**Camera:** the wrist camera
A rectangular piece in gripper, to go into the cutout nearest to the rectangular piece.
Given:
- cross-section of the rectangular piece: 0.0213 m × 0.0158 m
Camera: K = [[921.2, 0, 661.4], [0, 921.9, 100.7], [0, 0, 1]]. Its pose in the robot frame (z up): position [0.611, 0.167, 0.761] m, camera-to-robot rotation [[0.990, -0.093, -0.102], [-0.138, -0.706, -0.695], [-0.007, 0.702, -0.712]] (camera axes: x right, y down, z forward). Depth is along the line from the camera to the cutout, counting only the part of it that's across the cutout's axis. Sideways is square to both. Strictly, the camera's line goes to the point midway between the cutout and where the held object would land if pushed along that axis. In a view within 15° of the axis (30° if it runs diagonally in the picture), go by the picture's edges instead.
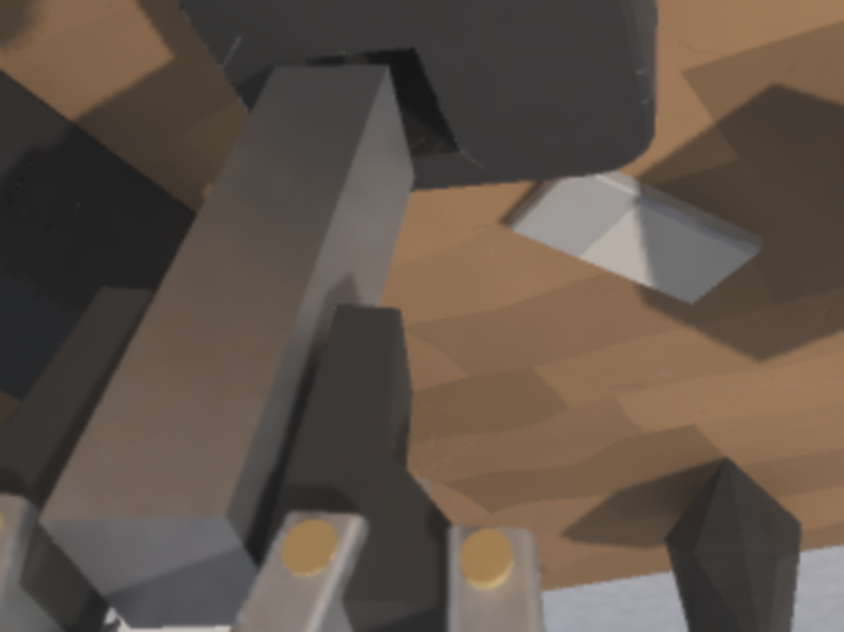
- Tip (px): (348, 124)
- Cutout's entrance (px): (384, 109)
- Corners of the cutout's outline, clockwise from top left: (302, 60), (413, 49), (459, 153), (358, 162)
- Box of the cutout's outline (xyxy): [302, 49, 459, 162]
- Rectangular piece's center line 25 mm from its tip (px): (299, 251)
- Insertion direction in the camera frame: [0.01, -0.70, 0.71]
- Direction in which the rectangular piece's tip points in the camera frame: [-0.02, -0.62, 0.79]
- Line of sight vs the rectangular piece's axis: 43°
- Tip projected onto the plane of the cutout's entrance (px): (352, 112)
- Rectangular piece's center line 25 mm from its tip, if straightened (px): (299, 265)
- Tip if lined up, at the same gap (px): (381, 121)

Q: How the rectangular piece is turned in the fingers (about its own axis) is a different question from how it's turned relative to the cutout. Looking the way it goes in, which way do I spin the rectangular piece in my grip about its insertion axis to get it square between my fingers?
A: Clockwise

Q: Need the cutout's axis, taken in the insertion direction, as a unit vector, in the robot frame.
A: [0.00, 0.00, -1.00]

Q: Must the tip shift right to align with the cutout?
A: Yes

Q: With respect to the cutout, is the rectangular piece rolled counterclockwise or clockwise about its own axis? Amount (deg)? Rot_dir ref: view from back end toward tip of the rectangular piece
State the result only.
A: Clockwise, 7°

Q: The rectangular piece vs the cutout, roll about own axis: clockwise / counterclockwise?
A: Clockwise

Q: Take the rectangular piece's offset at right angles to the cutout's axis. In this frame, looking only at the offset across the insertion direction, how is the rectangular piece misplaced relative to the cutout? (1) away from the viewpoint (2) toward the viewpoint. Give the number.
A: 1

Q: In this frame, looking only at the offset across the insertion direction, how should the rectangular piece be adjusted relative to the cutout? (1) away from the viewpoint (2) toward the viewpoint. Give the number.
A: 2

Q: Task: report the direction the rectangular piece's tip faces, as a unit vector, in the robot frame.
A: [-0.04, -0.11, -0.99]

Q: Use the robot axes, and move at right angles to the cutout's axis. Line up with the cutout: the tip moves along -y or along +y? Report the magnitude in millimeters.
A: 0.0 mm

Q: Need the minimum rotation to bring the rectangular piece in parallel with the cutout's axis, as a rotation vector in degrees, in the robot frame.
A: [6, -3, 0]

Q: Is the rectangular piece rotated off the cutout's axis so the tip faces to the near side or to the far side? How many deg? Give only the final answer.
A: Far side, 6°

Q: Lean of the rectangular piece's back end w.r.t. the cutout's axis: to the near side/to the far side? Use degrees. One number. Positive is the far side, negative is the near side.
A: -6
